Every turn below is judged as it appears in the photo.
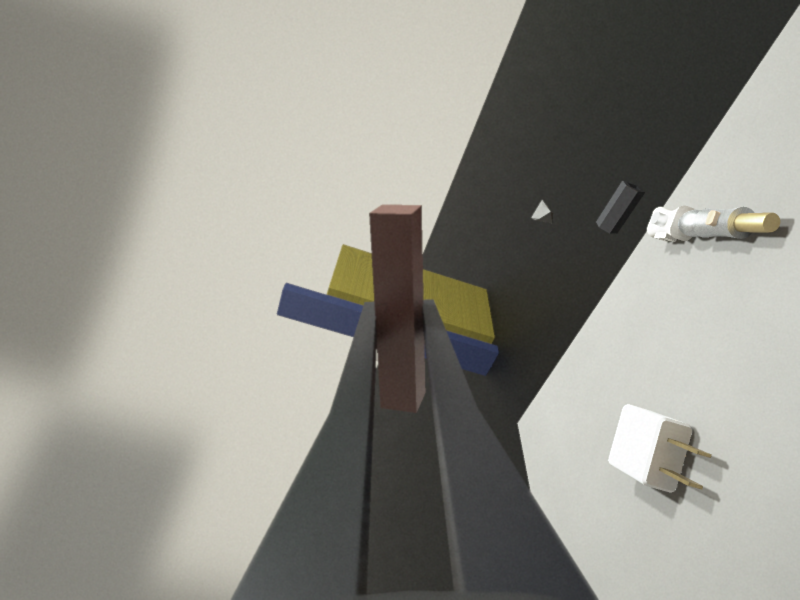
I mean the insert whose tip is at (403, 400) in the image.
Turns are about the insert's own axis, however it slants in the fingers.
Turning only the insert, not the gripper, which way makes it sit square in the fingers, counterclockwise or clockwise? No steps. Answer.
counterclockwise
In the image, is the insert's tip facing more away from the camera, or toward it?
away
